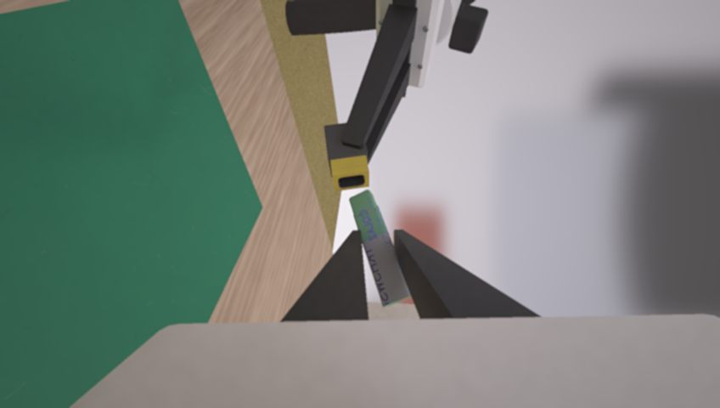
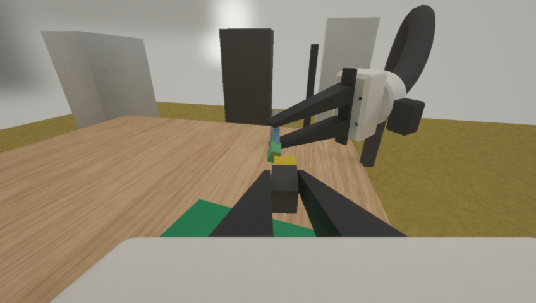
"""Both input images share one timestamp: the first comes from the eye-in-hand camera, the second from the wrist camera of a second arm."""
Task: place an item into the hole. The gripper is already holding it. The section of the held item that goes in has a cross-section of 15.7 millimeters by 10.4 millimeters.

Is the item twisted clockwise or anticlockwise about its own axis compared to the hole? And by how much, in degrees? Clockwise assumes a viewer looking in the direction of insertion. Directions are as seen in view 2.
anticlockwise, 20°
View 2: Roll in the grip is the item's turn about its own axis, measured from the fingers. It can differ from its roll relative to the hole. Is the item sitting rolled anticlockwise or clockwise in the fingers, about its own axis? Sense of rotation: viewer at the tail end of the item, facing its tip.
anticlockwise
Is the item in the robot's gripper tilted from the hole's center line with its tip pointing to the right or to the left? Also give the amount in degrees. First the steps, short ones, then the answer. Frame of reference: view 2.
Tip at (274, 157)
50 mm back along its center line: (274, 125)
If it were straight, that would be at (275, 130)
The difference has a component of 1.3 px to the left
At about 0.88 px/mm, that's 1.3 / 0.88 = 1.5 mm
Its tail end leans asin(1.5 / 50) = 2° that way, so its tip points to the right
Answer: right, 2°
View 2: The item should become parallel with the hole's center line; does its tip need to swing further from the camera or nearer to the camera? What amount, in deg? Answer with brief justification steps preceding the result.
Tip at (274, 157)
50 mm back along its center line: (274, 125)
If it were straight, that would be at (275, 130)
The difference has a component of 5.3 px nearer to the camera
At about 0.76 px/mm, that's 5.3 / 0.76 = 7.0 mm
Its tail end leans asin(7.0 / 50) = 8° that way, so its tip points further from the camera
Answer: nearer, 8°
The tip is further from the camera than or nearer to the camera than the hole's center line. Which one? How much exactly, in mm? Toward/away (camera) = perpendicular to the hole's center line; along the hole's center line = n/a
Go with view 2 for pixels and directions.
nearer, 4.5 mm
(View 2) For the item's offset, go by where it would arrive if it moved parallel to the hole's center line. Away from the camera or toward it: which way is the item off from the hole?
toward
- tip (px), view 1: (360, 196)
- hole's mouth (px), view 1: (351, 181)
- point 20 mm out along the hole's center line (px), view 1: (355, 207)
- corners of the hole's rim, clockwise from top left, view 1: (338, 178), (363, 174), (364, 184), (340, 188)
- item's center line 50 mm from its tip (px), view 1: (384, 265)
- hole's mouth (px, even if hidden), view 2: (284, 165)
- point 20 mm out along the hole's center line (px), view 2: (284, 153)
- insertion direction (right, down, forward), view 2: [-0.07, 0.61, -0.79]
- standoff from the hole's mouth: 6.4 mm
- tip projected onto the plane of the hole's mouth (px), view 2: (273, 161)
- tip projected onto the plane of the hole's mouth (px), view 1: (359, 188)
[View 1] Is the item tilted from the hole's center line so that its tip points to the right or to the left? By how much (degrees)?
left, 8°
